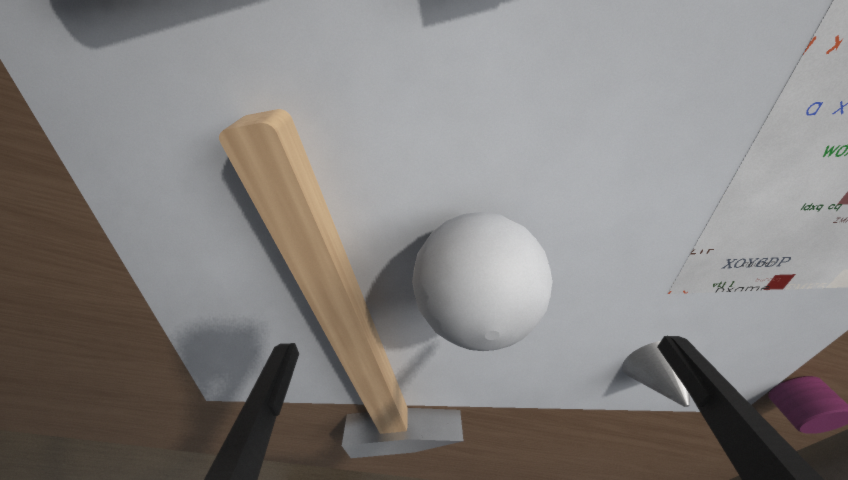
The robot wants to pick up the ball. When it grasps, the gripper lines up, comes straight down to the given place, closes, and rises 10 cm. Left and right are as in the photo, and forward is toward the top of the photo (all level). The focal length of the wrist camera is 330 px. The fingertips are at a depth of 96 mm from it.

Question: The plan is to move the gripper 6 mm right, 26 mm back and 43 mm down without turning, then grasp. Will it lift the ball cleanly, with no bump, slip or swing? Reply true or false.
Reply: true
